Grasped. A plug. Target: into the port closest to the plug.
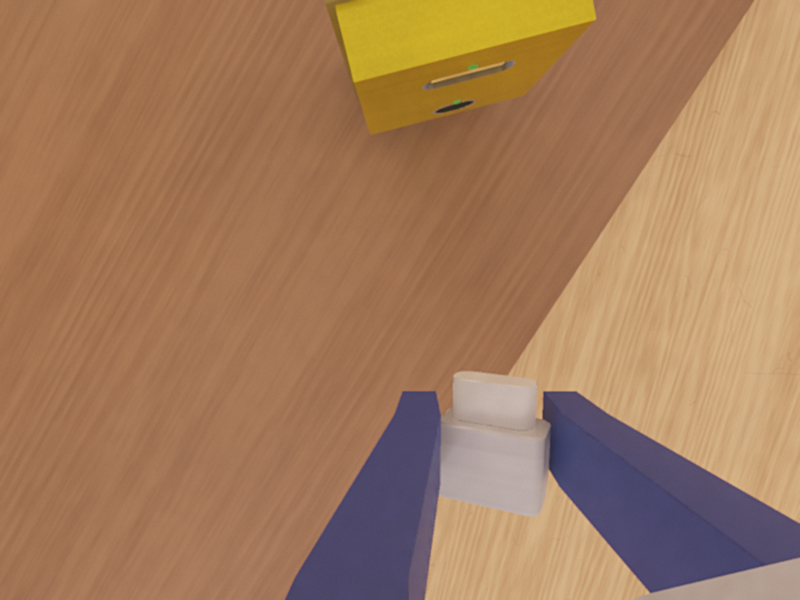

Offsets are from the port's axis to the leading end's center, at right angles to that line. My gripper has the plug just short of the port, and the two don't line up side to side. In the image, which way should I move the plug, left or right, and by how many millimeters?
Right, 10 mm
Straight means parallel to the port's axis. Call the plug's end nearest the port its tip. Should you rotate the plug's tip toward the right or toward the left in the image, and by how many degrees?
Toward the left, 14°
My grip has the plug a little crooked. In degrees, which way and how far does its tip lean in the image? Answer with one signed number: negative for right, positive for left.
-14°
